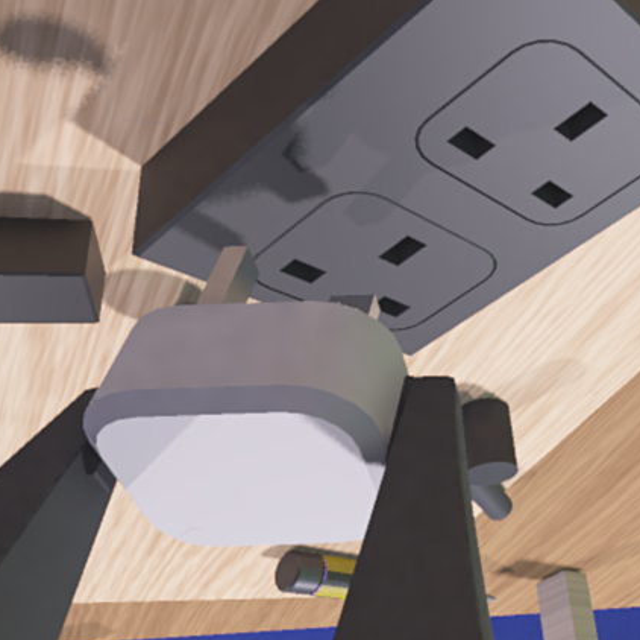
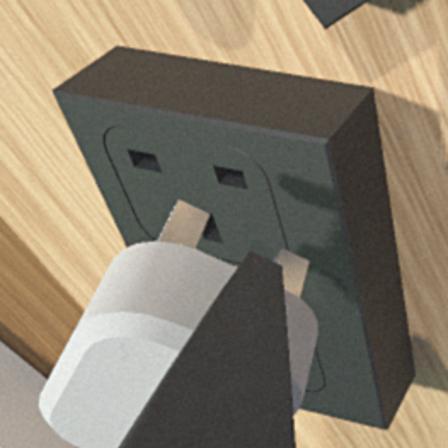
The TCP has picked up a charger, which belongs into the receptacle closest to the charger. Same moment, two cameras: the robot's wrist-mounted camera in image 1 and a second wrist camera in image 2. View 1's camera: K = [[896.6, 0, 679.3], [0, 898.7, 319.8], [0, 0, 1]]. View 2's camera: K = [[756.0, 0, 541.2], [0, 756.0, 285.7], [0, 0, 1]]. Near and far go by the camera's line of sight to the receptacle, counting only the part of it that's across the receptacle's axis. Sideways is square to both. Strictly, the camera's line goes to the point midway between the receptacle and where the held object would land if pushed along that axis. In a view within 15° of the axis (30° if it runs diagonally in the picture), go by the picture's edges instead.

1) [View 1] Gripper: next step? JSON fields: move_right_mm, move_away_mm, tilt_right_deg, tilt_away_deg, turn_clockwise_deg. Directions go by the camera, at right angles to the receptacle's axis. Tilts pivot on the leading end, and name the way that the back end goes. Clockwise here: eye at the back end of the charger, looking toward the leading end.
{"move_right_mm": 11.9, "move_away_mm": 11.1, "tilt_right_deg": 14, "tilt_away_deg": 11, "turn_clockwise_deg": -37}
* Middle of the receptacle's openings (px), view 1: (378, 268)
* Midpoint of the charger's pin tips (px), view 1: (315, 302)
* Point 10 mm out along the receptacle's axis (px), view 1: (380, 308)
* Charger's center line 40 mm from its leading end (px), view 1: (250, 480)
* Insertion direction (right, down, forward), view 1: [-0.22, -0.83, 0.51]
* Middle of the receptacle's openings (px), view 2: (199, 202)
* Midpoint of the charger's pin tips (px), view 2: (225, 262)
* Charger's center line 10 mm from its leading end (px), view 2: (213, 295)
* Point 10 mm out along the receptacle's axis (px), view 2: (173, 228)
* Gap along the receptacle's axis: 15.8 mm
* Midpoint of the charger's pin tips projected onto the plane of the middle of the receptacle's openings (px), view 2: (262, 218)
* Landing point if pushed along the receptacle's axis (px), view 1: (314, 235)
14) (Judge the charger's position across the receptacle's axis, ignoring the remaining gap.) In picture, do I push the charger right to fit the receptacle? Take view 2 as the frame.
No
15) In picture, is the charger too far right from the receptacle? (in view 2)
Yes
